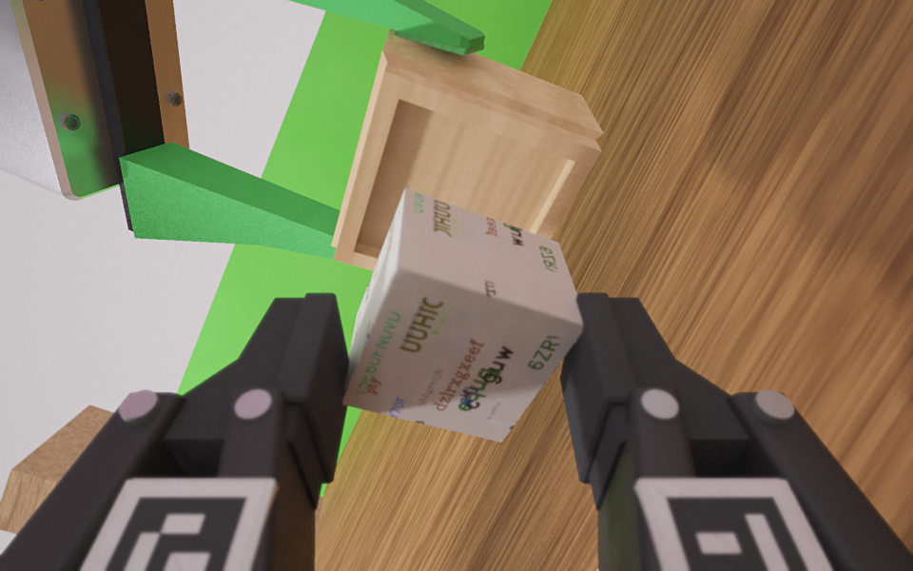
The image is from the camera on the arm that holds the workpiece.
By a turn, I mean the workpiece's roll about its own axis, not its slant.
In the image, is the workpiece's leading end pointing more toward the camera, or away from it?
Away
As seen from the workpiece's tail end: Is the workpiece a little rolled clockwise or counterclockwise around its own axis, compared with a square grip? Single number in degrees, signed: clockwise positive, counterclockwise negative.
22
